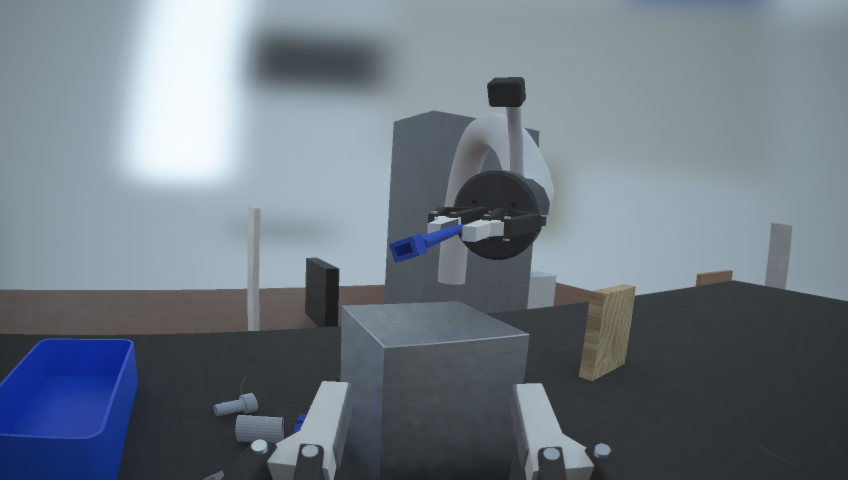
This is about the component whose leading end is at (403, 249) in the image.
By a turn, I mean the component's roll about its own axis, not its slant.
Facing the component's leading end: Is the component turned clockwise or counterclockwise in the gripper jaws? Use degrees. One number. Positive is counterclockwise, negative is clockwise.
21.6
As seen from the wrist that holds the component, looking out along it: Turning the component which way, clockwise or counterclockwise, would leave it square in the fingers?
Counterclockwise
